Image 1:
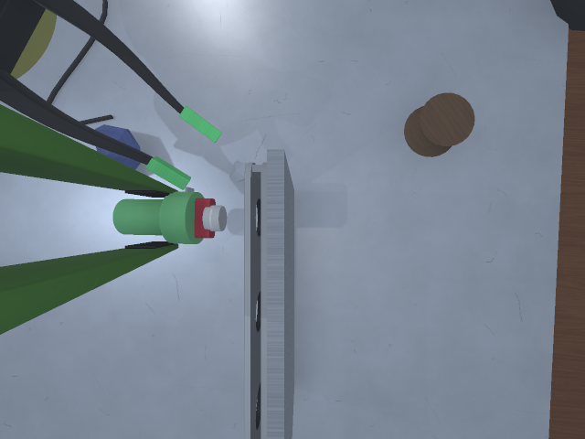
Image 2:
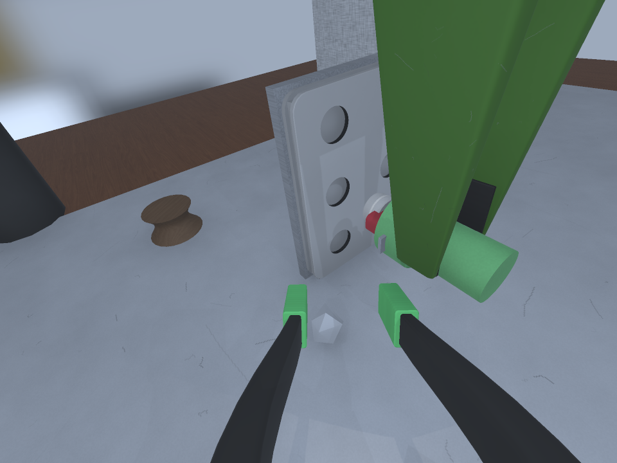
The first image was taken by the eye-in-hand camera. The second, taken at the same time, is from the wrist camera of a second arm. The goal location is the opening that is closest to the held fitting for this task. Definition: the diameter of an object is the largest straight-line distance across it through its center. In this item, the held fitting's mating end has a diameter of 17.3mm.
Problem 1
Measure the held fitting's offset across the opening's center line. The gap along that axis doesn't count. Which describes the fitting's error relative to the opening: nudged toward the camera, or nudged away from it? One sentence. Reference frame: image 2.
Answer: It's nudged toward the camera.
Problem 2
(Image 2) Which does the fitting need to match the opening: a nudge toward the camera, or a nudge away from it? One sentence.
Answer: It needs a nudge away from the camera.
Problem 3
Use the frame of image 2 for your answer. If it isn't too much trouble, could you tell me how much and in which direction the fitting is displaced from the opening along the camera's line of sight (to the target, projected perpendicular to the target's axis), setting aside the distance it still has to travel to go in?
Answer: 2.1 mm toward the camera
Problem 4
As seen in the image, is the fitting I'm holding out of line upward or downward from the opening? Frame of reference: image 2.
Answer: upward
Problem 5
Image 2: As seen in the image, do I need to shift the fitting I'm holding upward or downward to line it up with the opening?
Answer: downward
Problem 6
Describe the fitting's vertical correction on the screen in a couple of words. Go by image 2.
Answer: Move it down
